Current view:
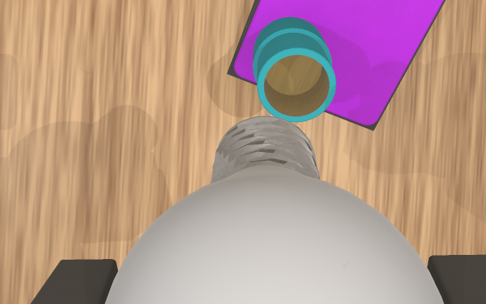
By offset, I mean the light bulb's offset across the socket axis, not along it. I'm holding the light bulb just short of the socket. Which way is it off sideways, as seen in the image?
Left.
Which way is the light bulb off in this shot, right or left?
It's off to the left.
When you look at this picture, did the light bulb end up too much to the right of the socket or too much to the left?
left
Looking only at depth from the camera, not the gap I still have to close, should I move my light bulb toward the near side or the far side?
Toward the far side.
